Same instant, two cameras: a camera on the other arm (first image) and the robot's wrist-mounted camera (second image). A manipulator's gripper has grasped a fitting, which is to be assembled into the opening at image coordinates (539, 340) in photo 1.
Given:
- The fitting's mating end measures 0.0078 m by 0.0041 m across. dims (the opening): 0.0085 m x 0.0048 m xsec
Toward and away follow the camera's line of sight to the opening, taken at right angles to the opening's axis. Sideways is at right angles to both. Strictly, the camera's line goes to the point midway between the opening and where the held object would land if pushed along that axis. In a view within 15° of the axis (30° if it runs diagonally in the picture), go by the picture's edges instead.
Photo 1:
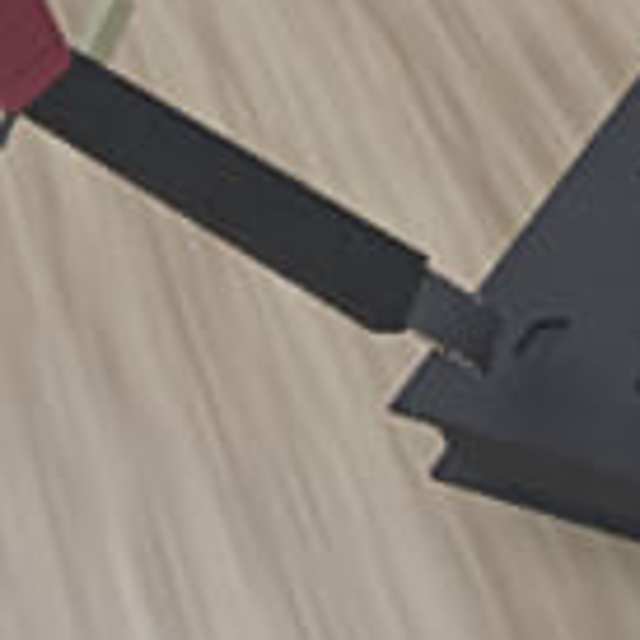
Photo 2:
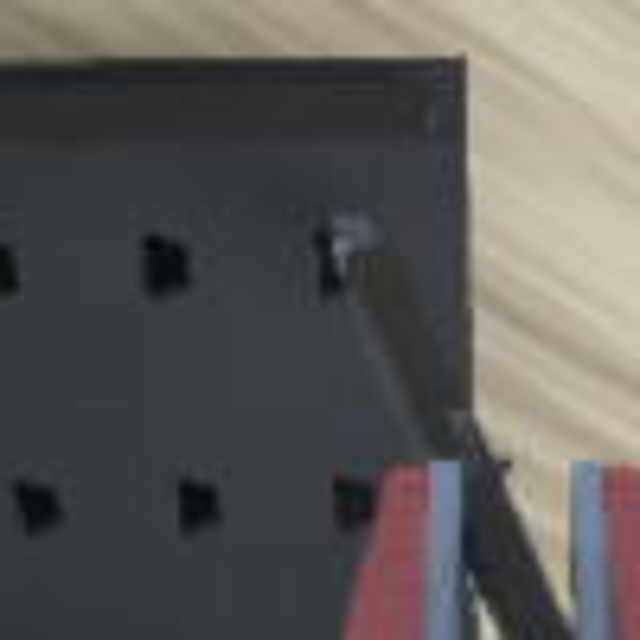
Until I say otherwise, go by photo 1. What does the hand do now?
Tilt the fitting's rear end 21° right and 2° away from the camera, pivoting on its leading end. Twist it 8° clockwise, as seen from its rear end. Move the fitting 6.0 mm right and 1.6 mm away from the camera. Then push it straight in.
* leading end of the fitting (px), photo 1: (484, 344)
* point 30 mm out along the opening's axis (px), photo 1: (461, 176)
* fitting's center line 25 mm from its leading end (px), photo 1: (337, 256)
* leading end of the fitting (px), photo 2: (357, 248)
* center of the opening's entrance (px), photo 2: (338, 265)
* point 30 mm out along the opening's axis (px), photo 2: (314, 464)
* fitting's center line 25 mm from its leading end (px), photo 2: (395, 331)
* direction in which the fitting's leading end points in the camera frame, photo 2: [-0.22, -0.26, 0.94]
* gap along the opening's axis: 5.3 mm
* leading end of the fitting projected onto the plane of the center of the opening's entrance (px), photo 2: (360, 218)
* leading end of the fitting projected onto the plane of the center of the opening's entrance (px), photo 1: (497, 370)

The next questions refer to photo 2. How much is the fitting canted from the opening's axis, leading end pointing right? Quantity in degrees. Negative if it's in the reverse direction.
-9

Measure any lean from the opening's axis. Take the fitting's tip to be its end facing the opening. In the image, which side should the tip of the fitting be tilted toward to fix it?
Right

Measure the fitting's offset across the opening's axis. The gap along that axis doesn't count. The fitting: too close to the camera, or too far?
Too close

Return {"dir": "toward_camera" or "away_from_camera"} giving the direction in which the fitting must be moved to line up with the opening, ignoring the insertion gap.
{"dir": "away_from_camera"}
